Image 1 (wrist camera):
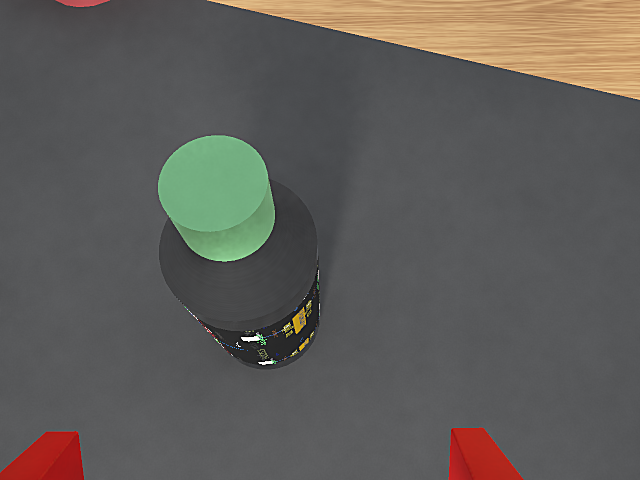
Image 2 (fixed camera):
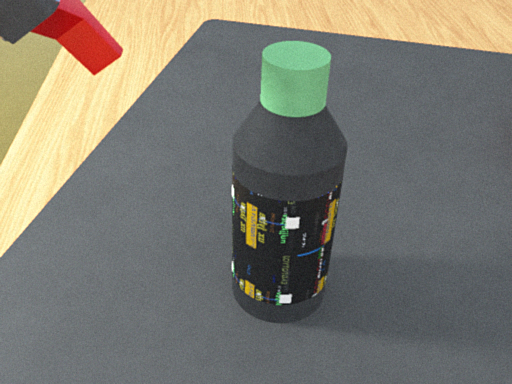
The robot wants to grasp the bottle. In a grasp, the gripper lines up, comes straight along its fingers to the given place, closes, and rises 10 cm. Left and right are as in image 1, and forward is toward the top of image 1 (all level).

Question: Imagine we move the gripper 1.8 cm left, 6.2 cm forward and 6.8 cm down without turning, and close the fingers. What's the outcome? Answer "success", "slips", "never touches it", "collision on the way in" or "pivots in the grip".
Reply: success

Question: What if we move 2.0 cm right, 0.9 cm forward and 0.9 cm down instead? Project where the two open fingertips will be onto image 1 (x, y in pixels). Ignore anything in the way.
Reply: (217, 407) and (542, 404)

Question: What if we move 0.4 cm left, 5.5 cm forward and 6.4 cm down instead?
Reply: (187, 274) and (378, 272)
